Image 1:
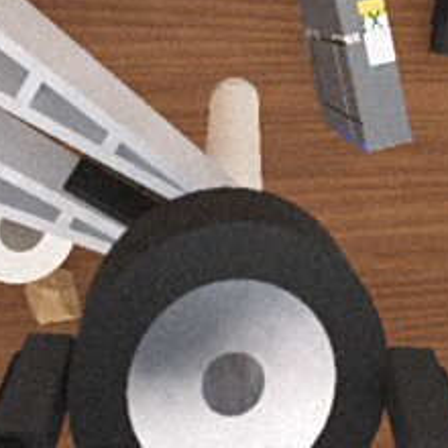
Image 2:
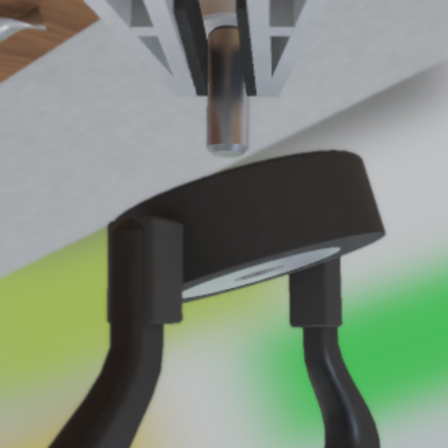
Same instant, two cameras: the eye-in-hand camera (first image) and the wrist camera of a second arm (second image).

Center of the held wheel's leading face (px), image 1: (222, 324)
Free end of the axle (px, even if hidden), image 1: (227, 298)
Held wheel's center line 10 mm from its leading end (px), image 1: (229, 364)
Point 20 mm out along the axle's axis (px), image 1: (223, 407)
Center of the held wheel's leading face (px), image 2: (235, 195)
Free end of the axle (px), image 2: (227, 154)
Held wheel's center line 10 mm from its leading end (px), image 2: (251, 250)
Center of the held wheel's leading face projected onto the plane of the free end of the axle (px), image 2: (235, 152)
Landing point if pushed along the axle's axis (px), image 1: (224, 288)
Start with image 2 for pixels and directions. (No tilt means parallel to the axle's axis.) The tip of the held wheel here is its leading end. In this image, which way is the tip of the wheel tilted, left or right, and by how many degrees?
Left, 17 degrees
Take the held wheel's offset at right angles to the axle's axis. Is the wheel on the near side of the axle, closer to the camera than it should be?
Yes
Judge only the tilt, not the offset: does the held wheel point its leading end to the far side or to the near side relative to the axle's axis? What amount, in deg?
1° to the far side
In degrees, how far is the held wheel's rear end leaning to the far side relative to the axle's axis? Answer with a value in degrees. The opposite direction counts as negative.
-1
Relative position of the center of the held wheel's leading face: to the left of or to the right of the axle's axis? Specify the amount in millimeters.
1.4 mm right
